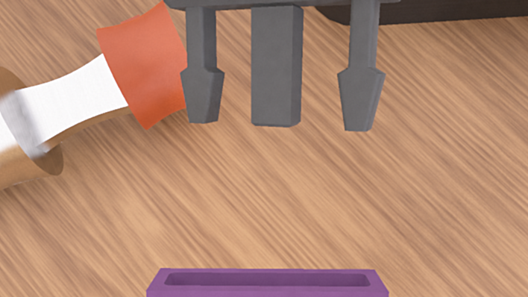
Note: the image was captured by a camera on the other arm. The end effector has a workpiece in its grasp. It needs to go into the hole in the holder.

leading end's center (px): x=276, y=125
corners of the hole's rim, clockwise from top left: x=170, y=272, x=364, y=273, x=372, y=286, x=162, y=285
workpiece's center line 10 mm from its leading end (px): x=277, y=58
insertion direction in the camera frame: [0.00, 0.98, 0.20]
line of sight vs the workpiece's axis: 84 degrees
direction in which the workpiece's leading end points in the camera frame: [0.00, 0.96, 0.27]
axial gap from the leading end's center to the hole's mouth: 24.6 mm
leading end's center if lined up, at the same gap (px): x=267, y=126
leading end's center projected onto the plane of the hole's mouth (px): x=275, y=275

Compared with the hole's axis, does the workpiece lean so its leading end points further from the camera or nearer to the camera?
further

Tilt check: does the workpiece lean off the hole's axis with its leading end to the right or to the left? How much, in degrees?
0 degrees

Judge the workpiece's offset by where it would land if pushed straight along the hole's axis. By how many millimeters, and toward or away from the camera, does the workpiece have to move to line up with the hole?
2.0 mm toward the camera.

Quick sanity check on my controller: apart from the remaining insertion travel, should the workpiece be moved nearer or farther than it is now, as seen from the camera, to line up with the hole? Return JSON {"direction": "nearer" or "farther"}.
{"direction": "nearer"}

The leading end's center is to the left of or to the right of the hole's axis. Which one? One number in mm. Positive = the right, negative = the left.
1.4

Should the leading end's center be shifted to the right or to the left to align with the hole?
left

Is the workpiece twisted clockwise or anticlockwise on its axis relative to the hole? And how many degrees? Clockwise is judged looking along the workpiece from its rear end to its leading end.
21 degrees clockwise
